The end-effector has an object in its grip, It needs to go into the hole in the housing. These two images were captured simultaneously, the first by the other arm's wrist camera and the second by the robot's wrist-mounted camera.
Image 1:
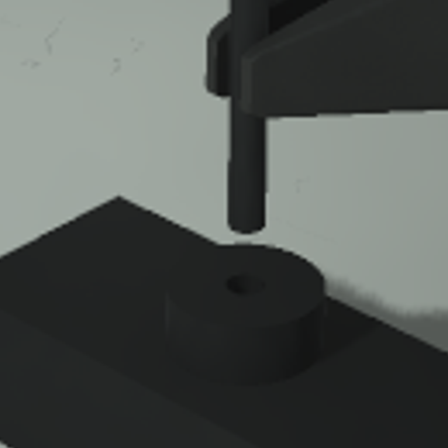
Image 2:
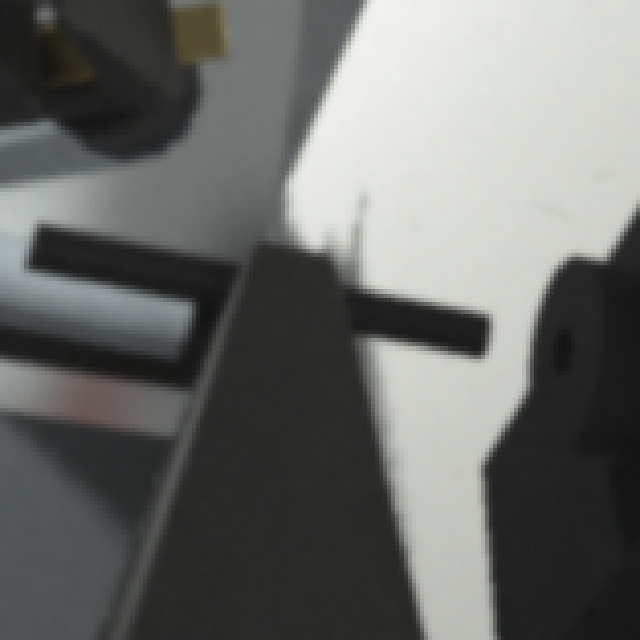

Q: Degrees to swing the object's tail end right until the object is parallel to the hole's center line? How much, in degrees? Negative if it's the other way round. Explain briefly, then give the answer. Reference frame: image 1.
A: Tip at [246, 224]
20 mm back along its center line: [248, 63]
If it were straight, that would be at [250, 62]
The difference has a component of 1.7 px left
At about 9.44 px/mm, that's 1.7 / 9.44 = 0.2 mm
Its tail end leans asin(0.2 / 20) = 1° that way, so its tip points right
=> 1
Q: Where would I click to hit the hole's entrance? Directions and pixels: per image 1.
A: [245, 284]
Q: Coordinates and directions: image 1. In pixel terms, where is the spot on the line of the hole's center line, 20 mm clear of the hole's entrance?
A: [249, 127]
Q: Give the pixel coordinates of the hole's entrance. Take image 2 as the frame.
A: [563, 351]
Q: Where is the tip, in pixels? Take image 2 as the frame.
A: [484, 336]
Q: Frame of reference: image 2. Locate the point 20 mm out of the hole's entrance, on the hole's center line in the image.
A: [358, 313]
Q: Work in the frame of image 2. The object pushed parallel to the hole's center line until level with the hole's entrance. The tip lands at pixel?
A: [563, 351]
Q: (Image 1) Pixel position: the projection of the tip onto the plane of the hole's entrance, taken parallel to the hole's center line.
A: [245, 284]
